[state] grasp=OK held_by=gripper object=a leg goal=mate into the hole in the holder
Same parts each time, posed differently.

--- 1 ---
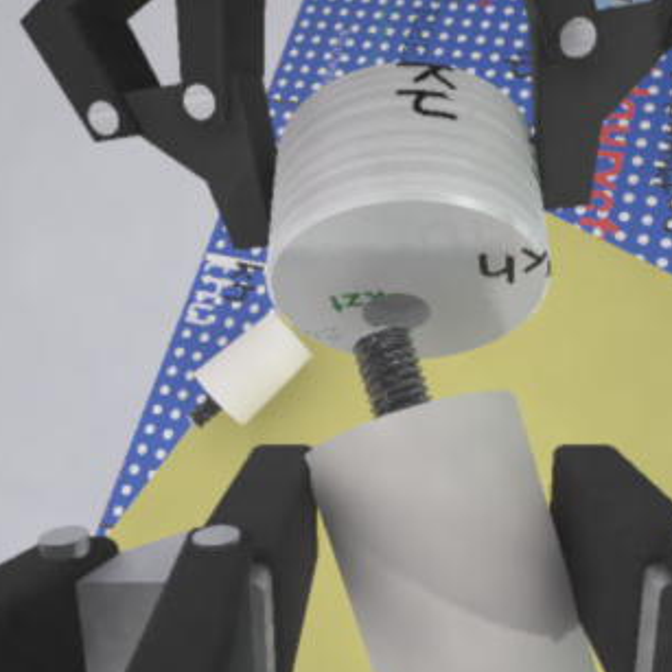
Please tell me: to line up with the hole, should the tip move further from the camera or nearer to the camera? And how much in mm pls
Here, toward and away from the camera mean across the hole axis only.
nearer, 2 mm

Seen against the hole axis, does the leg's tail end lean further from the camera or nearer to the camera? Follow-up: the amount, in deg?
further, 11°

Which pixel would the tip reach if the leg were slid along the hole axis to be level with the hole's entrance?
(379, 318)

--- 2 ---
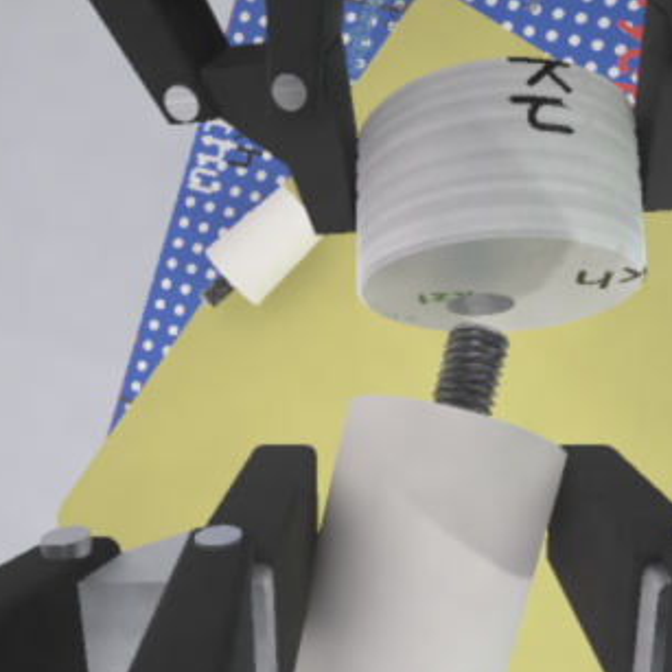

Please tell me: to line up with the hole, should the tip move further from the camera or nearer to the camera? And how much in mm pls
0 mm

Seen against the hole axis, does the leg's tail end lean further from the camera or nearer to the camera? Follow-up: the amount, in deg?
nearer, 4°

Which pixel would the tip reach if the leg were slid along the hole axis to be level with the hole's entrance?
(479, 305)

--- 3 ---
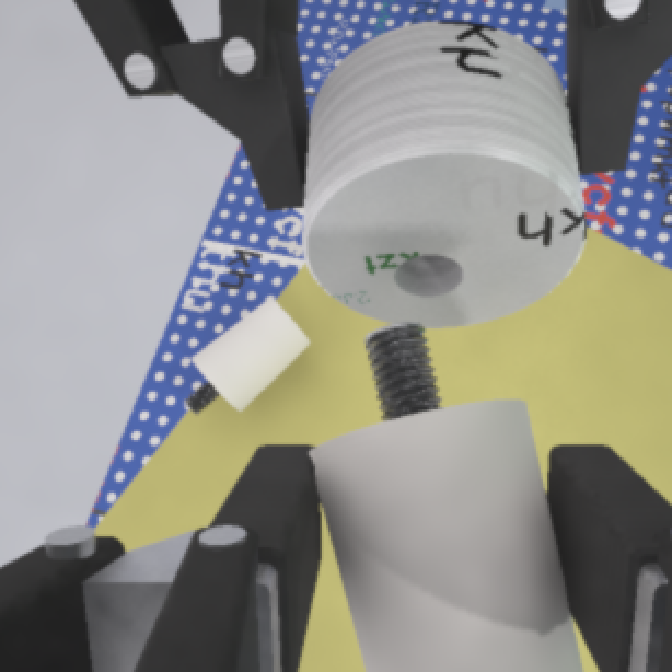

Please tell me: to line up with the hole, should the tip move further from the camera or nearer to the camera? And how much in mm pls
nearer, 3 mm

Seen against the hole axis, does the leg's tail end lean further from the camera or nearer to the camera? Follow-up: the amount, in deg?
further, 15°

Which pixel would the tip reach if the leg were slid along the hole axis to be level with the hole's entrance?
(393, 286)

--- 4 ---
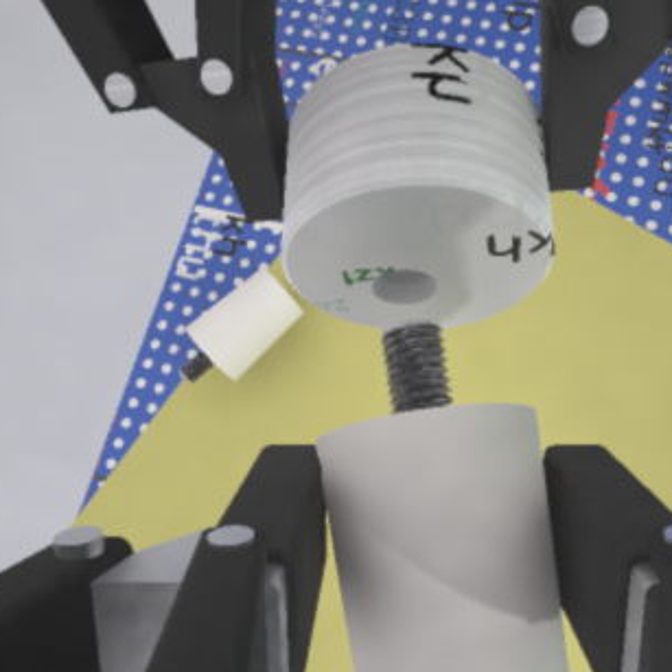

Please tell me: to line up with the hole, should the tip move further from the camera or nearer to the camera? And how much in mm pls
further, 2 mm

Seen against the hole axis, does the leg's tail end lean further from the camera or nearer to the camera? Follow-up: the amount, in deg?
further, 9°

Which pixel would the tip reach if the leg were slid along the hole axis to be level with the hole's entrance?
(409, 282)

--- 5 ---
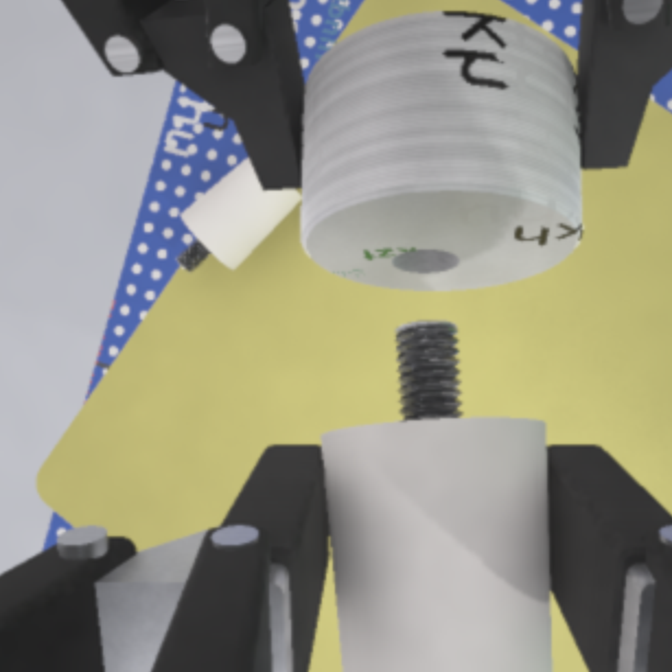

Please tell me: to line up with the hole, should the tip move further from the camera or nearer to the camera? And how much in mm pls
further, 3 mm

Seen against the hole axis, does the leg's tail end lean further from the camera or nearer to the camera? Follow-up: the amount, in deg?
0°

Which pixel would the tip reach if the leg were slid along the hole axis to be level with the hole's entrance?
(425, 255)

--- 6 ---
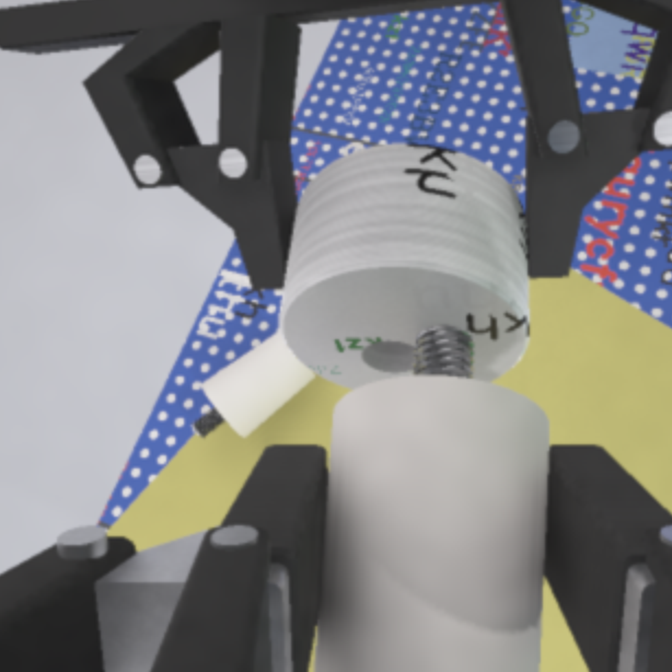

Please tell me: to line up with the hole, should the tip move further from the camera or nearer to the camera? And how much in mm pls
further, 7 mm

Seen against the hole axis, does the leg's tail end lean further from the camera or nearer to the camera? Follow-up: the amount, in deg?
further, 1°

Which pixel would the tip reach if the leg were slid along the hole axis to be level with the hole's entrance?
(444, 338)

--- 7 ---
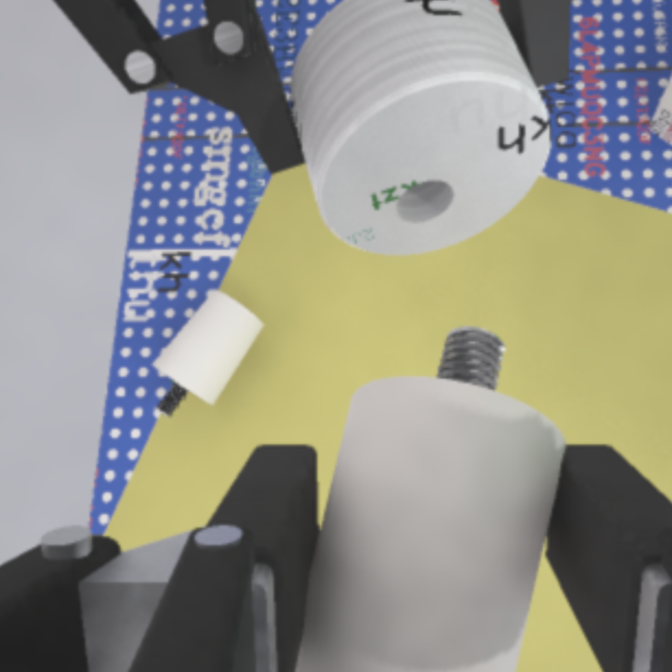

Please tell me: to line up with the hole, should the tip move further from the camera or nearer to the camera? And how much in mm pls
0 mm

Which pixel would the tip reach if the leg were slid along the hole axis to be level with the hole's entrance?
(425, 202)

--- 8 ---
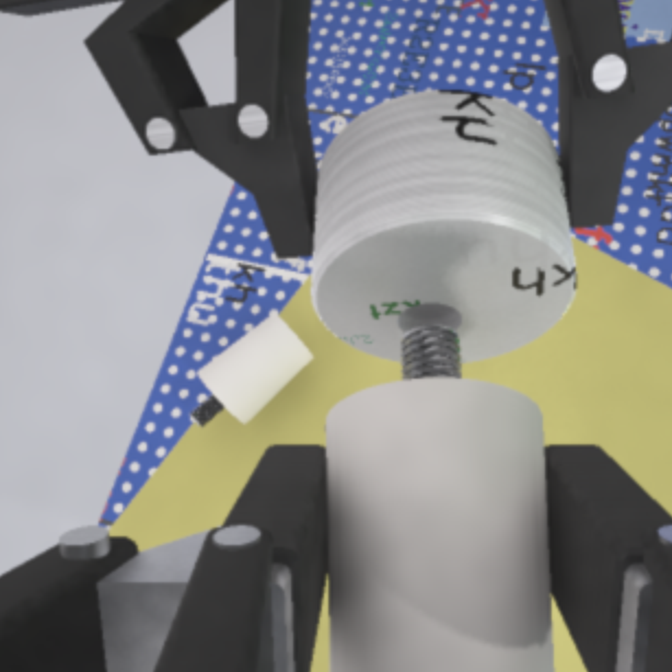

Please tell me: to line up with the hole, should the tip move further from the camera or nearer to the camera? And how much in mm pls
0 mm

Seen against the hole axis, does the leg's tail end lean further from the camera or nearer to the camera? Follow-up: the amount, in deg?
0°

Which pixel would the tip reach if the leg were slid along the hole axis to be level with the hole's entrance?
(429, 321)
